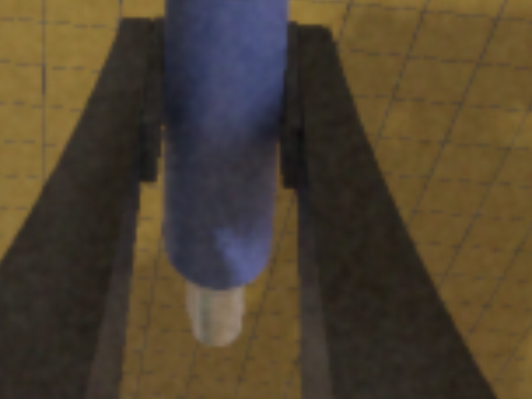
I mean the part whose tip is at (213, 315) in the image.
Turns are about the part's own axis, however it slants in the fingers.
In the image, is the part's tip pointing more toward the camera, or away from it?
Away
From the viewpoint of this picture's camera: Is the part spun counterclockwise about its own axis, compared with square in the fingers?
Yes
